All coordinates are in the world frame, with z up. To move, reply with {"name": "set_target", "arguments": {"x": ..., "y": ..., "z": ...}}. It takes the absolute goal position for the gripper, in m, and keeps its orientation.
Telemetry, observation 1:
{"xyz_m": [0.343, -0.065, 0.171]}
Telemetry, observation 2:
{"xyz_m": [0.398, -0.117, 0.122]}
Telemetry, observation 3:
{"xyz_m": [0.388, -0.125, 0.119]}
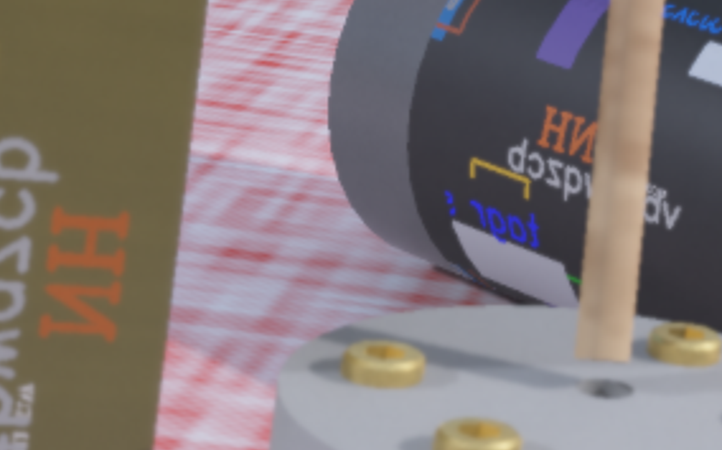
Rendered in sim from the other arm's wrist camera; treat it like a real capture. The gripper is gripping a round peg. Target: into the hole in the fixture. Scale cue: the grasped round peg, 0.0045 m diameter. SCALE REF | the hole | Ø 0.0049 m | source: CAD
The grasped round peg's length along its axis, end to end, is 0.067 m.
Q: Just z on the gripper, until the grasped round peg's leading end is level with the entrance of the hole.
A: {"name": "set_target", "arguments": {"x": 0.388, "y": -0.125, "z": 0.117}}
